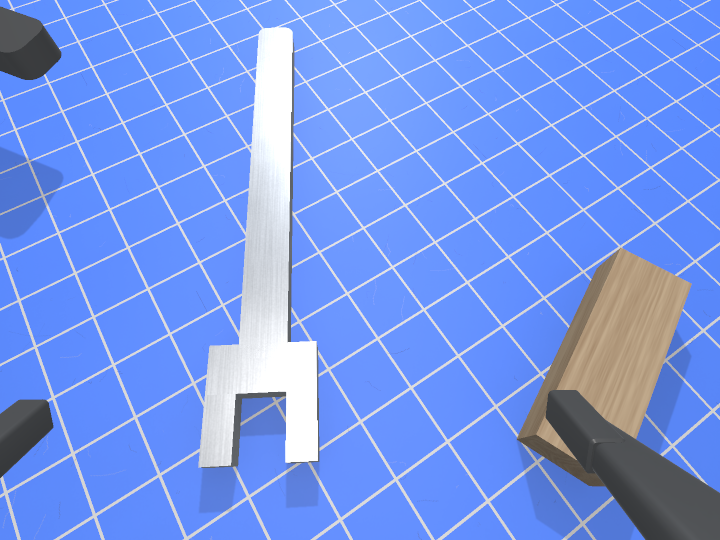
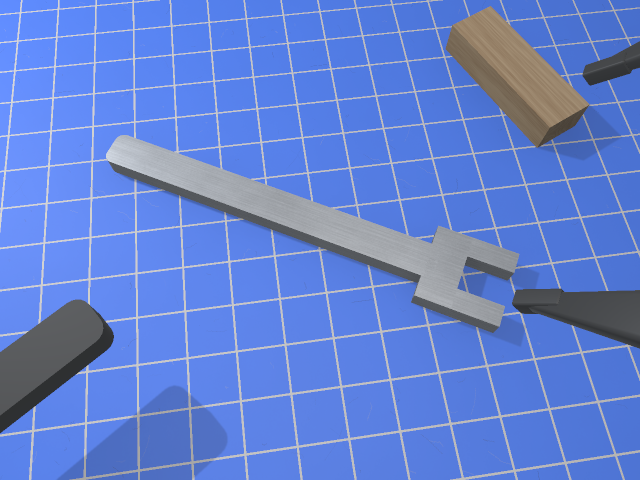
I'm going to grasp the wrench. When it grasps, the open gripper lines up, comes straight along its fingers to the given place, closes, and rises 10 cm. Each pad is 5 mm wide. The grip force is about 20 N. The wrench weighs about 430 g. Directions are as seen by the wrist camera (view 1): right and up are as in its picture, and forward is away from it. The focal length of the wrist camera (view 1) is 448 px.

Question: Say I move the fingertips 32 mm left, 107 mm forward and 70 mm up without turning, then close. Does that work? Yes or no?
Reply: No
